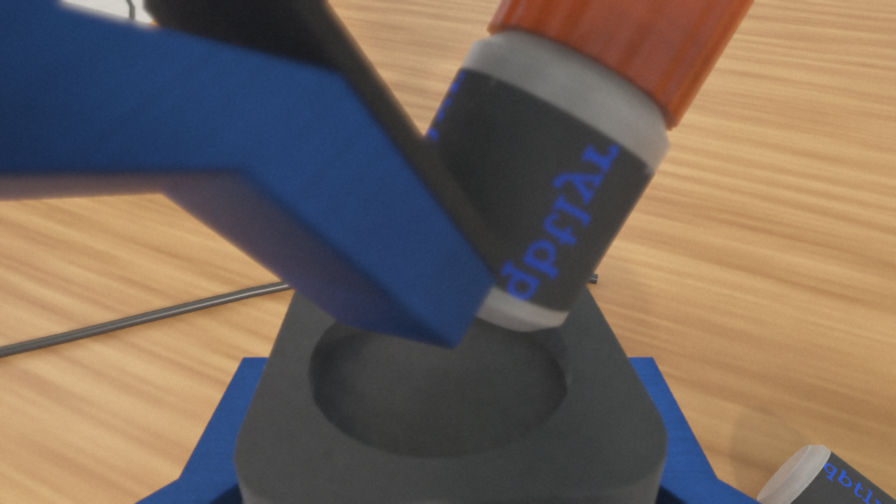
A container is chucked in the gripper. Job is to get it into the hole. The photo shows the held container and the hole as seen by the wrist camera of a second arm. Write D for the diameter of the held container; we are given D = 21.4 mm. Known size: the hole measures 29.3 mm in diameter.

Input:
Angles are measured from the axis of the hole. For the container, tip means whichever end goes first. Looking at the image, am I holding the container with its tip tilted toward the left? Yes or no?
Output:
Yes

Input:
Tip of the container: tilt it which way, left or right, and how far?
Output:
29° to the right

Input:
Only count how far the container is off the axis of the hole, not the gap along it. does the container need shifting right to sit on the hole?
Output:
no

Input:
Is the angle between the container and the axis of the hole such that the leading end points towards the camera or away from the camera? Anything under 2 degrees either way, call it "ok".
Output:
towards

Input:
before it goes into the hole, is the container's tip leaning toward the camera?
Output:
yes

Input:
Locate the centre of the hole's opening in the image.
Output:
(440, 352)

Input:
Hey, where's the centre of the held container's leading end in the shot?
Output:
(463, 283)

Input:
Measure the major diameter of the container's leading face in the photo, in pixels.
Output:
166 px

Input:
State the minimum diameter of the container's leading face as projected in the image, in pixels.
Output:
38 px

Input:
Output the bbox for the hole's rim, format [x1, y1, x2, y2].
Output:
[308, 285, 570, 458]

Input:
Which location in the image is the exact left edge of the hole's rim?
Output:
(311, 354)

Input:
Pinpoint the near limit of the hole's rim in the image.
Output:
(437, 458)

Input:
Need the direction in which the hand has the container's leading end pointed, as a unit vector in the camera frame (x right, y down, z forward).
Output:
[-0.47, 0.86, 0.19]

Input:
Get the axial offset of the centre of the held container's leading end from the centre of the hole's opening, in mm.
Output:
9.1 mm

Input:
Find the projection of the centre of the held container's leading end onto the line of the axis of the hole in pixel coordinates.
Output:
(438, 284)

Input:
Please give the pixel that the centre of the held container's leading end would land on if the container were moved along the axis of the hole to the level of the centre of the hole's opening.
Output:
(463, 352)
